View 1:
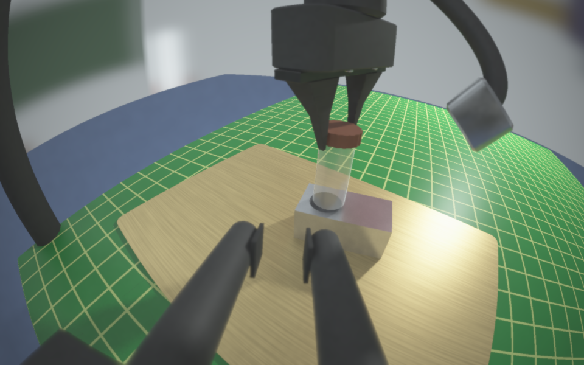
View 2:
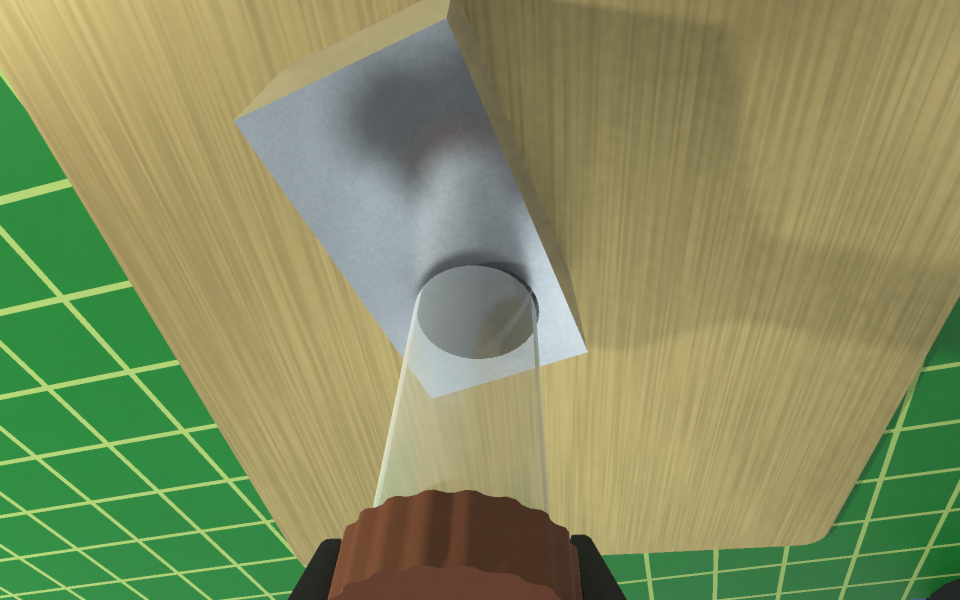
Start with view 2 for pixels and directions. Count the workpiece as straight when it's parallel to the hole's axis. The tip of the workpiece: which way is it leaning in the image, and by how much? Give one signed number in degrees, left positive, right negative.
-2.1°
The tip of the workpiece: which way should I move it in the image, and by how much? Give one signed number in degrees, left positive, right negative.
2.1°
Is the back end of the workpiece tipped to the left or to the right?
left
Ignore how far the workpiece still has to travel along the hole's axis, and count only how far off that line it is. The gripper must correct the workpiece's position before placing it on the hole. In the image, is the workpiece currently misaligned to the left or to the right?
To the left
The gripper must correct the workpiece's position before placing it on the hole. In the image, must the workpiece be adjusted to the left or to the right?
To the right
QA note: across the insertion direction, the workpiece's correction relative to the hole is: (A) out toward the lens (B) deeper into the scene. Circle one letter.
B
